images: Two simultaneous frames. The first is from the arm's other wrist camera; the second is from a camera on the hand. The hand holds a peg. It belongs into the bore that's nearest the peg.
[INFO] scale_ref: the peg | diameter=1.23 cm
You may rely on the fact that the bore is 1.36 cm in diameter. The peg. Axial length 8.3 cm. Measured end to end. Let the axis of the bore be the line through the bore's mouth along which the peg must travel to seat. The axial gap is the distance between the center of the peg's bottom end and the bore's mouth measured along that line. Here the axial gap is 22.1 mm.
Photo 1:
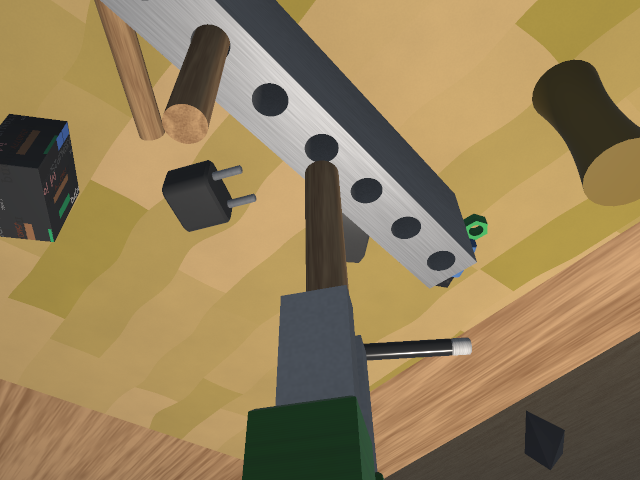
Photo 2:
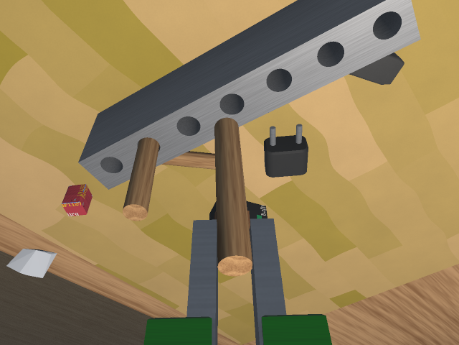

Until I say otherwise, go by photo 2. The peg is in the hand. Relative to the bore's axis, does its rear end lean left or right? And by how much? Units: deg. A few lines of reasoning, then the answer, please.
Tip at [226, 127]
50 mm back along its center line: [231, 198]
If it were straight, that would be at [229, 199]
The difference has a component of 2.0 px right
At about 2.43 px/mm, that's 2.0 / 2.43 = 0.8 mm
Its rear end leans asin(0.8 / 50) = 1° that way, so its tip points left
So: 1 deg right

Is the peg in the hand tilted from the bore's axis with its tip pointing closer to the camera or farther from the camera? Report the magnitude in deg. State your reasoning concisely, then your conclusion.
If it were straight, the peg would be seen about 36° from end-on
It's seen about 35° from end-on
Its rear end leans 36 - 35 = 1° closer to the camera, so its tip points farther from the camera
So: 1 deg farther
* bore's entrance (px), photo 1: [321, 148]
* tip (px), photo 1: [321, 174]
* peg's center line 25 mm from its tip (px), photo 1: [323, 220]
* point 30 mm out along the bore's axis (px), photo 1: [323, 195]
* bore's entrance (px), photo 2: [231, 104]
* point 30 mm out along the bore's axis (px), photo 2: [233, 137]
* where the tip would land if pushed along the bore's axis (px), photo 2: [225, 104]
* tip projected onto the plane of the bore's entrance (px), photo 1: [320, 141]
